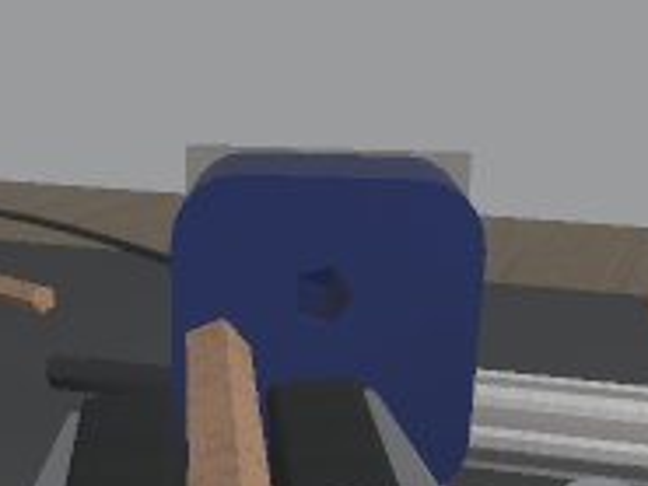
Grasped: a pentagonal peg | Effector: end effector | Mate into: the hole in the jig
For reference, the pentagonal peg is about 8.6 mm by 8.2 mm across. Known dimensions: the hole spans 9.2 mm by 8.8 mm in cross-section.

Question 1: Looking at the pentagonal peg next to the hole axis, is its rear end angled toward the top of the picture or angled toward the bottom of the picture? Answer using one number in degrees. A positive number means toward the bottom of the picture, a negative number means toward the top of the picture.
5
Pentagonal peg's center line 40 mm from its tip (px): (225, 476)
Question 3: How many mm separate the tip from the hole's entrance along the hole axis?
Can't tell exactly when looking along the axis: about 25 to 47 mm. A look from the side would settle it.
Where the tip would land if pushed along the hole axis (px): (232, 287)
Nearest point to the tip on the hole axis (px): (322, 359)
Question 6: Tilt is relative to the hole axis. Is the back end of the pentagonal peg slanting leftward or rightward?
It slants rightward.
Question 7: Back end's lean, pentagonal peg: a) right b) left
a
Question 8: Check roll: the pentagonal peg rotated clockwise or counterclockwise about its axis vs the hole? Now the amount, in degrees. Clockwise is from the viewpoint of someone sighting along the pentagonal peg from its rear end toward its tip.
Counterclockwise, 4°
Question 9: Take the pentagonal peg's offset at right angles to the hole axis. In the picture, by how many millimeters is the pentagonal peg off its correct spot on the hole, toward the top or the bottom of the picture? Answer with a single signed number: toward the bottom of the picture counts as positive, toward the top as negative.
-1.4 mm
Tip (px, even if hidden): (215, 348)
